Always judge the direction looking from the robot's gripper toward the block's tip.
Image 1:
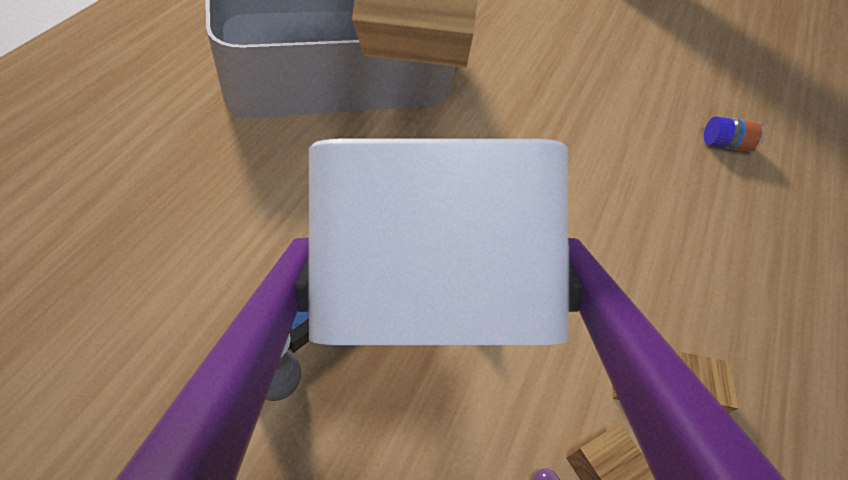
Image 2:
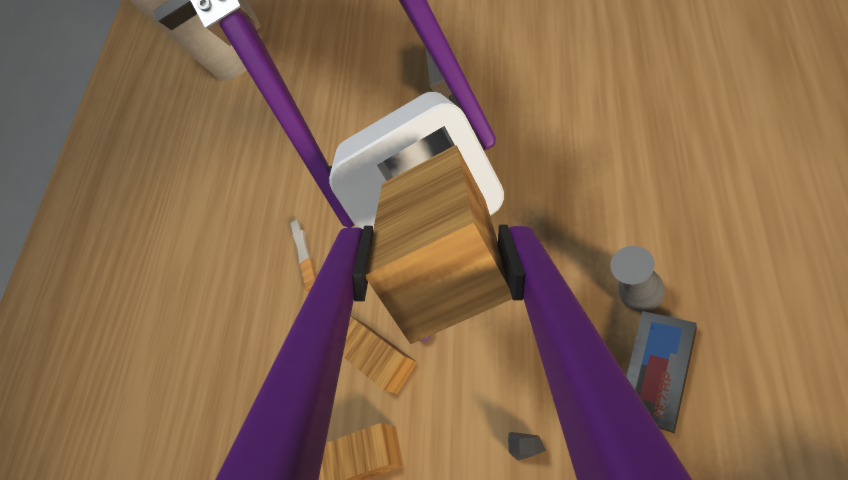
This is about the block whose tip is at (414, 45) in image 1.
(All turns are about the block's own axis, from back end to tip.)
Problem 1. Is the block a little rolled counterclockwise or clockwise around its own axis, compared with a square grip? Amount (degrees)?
counterclockwise, 28°
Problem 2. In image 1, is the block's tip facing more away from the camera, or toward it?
toward
